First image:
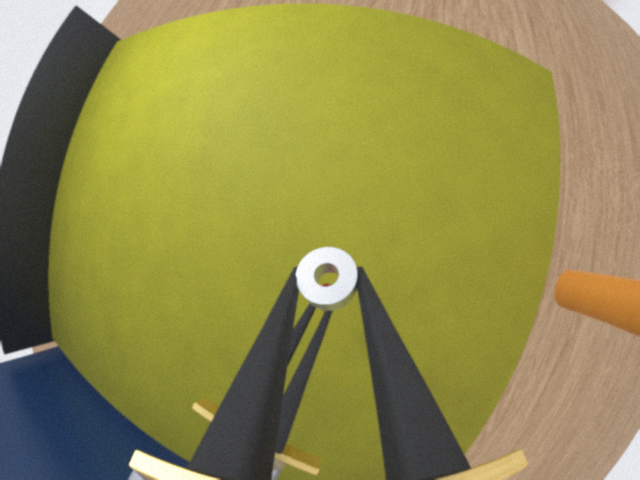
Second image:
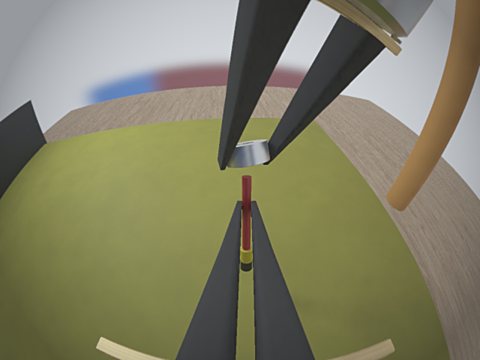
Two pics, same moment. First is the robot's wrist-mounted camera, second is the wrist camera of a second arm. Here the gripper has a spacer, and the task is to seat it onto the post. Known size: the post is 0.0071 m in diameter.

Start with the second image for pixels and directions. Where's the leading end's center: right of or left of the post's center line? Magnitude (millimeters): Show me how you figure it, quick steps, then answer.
Leading end at (248, 162), post at (246, 176)
Gap along the axis ≈ 10.3 mm
Pushed straight on, it lands at (248, 175)
Its miss has a component of 1.6 px right
Scale that way ≈ 1.36 px/mm
Offset = 1.6 / 1.36 = 1.2 mm
Answer: 1.2 mm right
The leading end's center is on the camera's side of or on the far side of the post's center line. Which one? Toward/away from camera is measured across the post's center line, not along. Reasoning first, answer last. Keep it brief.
Leading end at (248, 162), post at (246, 176)
Gap along the axis ≈ 10.3 mm
Pushed straight on, it lands at (248, 175)
Its miss has a component of 0.8 px away from the camera
Scale that way ≈ 0.42 px/mm
Offset = 0.8 / 0.42 = 1.9 mm
Answer: Far side
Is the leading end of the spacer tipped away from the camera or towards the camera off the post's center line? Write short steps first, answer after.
If it were straight, the spacer would be seen about 76° from end-on
It's seen about 79° from end-on
Its tail end leans 79 - 76 = 3° away from the camera, so its leading end points towards the camera
Answer: Towards
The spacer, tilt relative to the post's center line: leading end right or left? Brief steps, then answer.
Leading end at (248, 162)
10 mm back along its center line: (245, 148)
If it were straight, that would be at (248, 148)
The difference has a component of 2.5 px left
At about 1.4 px/mm, that's 2.5 / 1.4 = 1.8 mm
Its tail end leans asin(1.8 / 10) = 10° that way, so its leading end points right
Answer: Right
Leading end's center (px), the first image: (329, 283)
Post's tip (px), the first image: (326, 289)
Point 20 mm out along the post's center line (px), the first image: (326, 281)
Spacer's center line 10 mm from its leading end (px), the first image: (327, 277)
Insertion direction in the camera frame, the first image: [0.01, 0.39, 0.92]
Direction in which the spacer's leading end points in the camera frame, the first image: [0.15, 0.50, 0.85]
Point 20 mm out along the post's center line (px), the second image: (246, 149)
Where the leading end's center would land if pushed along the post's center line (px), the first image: (329, 287)
